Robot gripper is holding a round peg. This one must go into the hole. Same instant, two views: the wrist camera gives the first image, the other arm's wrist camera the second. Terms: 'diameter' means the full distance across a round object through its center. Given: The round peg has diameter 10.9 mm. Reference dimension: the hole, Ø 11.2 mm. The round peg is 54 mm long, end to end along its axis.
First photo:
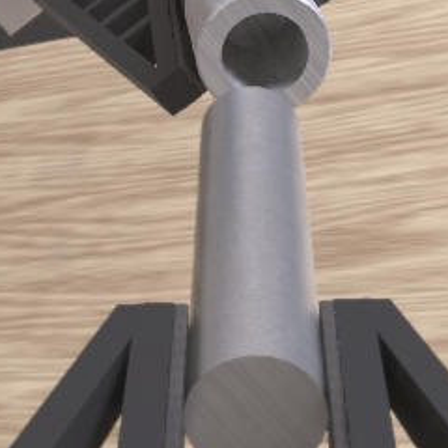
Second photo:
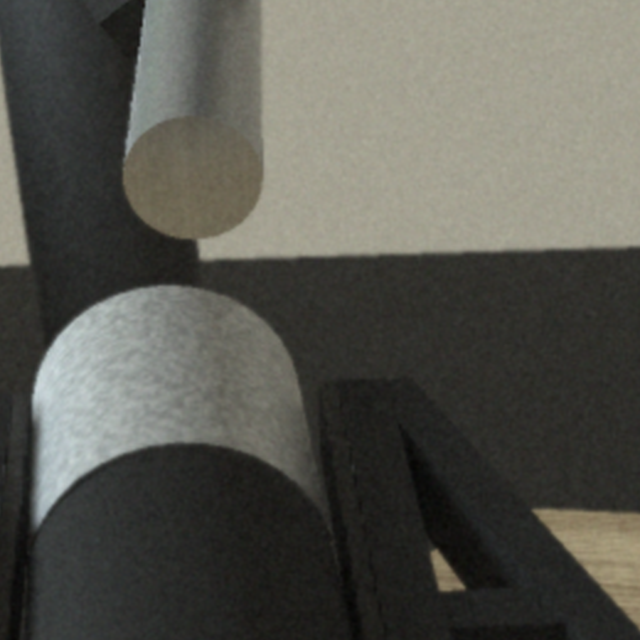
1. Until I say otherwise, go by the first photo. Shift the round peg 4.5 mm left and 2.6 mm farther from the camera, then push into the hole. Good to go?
Not yet. That move goes the wrong way. Swing the round peg's rear end 6 degrees right and 2 degrees farther from the camera, pivoting on its tip. Shift the round peg 4.5 mm right and 2.6 mm farther from the camera. Then guide it straight in.
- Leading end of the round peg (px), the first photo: (250, 132)
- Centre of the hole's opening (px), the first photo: (265, 54)
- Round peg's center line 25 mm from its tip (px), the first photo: (252, 238)
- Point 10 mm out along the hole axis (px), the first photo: (275, 83)
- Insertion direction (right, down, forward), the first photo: [-0.14, -0.37, 0.92]
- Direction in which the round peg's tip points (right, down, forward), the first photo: [-0.03, -0.37, 0.93]
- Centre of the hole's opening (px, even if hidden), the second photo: (166, 401)
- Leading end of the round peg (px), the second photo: (192, 178)
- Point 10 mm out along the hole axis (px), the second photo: (160, 329)
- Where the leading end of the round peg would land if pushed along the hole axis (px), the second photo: (216, 345)
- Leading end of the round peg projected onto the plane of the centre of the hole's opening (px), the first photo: (224, 47)
